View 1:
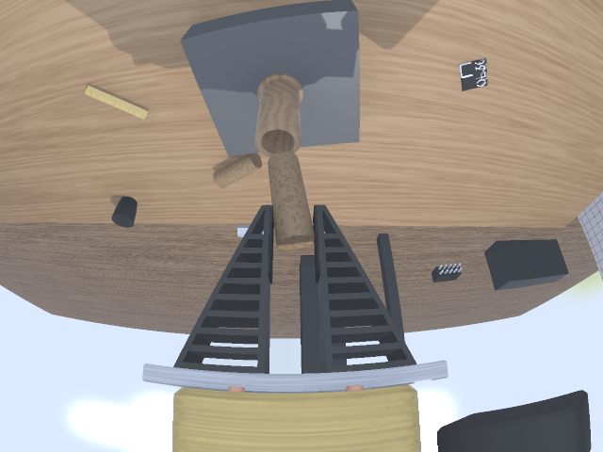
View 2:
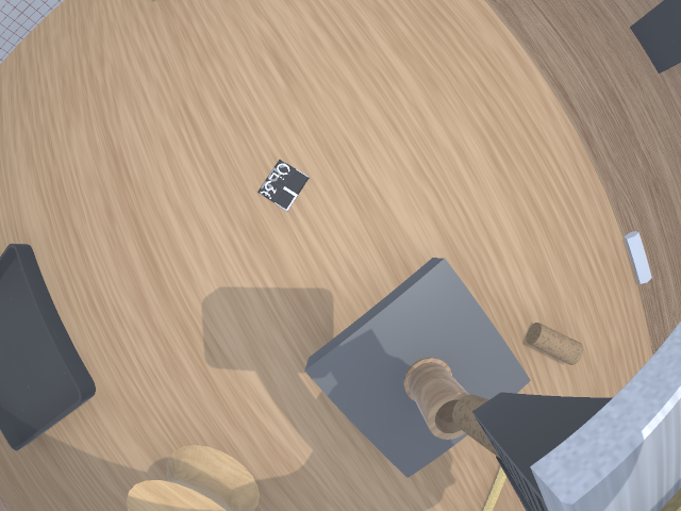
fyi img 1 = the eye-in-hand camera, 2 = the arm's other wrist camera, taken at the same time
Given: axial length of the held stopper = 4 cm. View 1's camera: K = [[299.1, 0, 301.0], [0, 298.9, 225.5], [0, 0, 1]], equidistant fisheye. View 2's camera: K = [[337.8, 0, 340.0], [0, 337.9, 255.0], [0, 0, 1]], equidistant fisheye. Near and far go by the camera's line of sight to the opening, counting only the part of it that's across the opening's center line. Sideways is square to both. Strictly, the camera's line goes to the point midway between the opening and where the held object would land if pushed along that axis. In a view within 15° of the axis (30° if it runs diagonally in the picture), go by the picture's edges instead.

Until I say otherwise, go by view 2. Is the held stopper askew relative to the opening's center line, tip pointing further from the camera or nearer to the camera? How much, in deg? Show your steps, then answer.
Tip at (469, 412)
10 mm back along its center line: (481, 418)
If it were straight, that would be at (478, 424)
The difference has a component of 2.6 px nearer to the camera
At about 2.15 px/mm, that's 2.6 / 2.15 = 1.2 mm
Its rear end leans asin(1.2 / 10) = 7° that way, so its tip points further from the camera
Answer: 7° further
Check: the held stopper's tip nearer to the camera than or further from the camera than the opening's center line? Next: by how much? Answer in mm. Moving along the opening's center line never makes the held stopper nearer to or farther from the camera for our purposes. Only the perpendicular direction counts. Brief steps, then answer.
View 2: tip at (469, 412), opening at (453, 416)
View 1: tip at (283, 161), opening at (277, 142)
Let g be the gap along the axis, d the offset away from view 2's camera, and s the offset to the right in view 2
s ≈ 5.9 mm
In view 2 it looks 2.2 mm out along the axis: 0.55 g + 0.83 d - 0.03 s = 2.2
In view 1 it looks 2.8 mm across the axis (right is positive): -0.98 d + 0.19 s = 2.8
Solving: g = 6.9 mm, d = -1.7 mm
Answer: 1.7 mm nearer
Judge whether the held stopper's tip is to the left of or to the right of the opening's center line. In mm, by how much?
5.9 mm right
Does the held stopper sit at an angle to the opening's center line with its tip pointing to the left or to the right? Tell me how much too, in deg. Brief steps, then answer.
Tip at (469, 412)
10 mm back along its center line: (481, 418)
If it were straight, that would be at (478, 424)
The difference has a component of 5.0 px to the right
At about 2.87 px/mm, that's 5.0 / 2.87 = 1.7 mm
Its rear end leans asin(1.7 / 10) = 10° that way, so its tip points to the left
Answer: 10° left
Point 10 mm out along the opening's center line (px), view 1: (277, 157)
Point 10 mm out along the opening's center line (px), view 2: (461, 428)
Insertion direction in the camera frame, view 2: [0.00, 0.00, 1.00]
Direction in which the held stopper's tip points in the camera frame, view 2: [-0.06, 0.20, 0.98]
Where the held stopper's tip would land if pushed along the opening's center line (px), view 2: (463, 405)
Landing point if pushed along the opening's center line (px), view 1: (283, 151)
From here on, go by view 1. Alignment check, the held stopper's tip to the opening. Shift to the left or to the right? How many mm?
2.7 mm left
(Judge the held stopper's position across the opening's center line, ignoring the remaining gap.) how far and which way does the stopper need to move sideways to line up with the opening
2.7 mm left
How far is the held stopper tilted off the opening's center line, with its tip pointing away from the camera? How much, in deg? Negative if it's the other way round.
-9
